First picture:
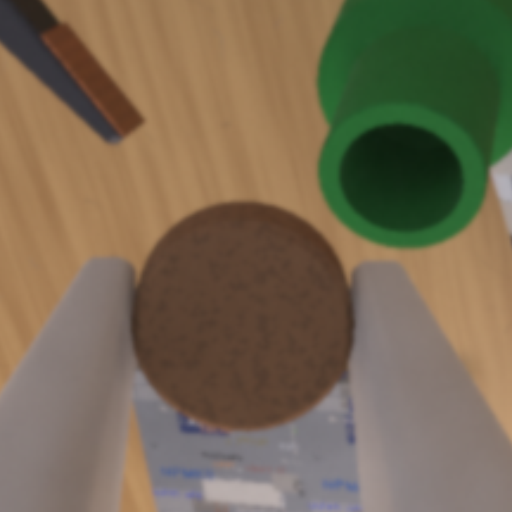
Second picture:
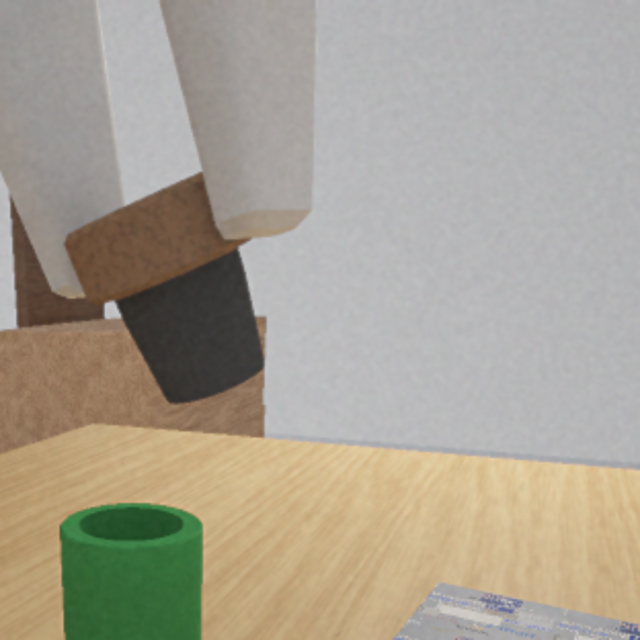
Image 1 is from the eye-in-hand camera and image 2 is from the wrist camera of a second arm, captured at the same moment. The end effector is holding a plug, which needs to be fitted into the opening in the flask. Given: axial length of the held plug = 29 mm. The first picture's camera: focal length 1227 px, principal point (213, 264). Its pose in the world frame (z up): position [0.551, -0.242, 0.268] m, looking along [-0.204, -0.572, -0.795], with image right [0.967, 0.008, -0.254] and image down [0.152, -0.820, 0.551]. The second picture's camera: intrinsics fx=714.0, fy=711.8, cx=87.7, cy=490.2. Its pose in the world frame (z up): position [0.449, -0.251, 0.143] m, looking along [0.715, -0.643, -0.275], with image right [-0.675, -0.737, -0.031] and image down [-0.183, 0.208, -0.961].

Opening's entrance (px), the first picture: (400, 179)
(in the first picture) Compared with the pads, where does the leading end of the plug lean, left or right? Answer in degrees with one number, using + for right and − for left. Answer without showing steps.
0
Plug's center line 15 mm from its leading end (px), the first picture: (243, 293)
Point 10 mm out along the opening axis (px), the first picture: (391, 212)
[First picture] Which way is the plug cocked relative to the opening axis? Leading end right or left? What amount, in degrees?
8 degrees left
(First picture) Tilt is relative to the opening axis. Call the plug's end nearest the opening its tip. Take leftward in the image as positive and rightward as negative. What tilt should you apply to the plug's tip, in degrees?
-8°
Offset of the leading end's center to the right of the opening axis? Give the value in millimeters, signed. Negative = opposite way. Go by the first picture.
-18
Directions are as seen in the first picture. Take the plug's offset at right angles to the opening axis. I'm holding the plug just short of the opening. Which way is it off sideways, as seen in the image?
Left.
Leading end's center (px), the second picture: (215, 381)
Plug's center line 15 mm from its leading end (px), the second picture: (181, 290)
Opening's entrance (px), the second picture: (130, 523)
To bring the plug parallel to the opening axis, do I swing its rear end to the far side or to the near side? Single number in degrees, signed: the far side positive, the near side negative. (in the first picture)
20
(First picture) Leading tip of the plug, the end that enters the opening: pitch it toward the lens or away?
Toward the lens
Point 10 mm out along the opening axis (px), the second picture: (130, 471)
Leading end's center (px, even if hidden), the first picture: (243, 259)
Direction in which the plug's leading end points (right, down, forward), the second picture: [0.39, 0.87, 0.29]
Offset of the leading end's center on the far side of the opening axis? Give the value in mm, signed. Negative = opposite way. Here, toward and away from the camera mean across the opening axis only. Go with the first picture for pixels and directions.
4
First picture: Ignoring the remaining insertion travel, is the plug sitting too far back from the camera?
Yes.
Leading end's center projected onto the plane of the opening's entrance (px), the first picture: (283, 164)
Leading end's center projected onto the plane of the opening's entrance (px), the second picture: (212, 546)
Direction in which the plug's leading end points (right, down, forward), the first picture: [0.03, -0.30, 0.95]
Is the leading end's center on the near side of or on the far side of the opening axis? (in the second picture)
Near side
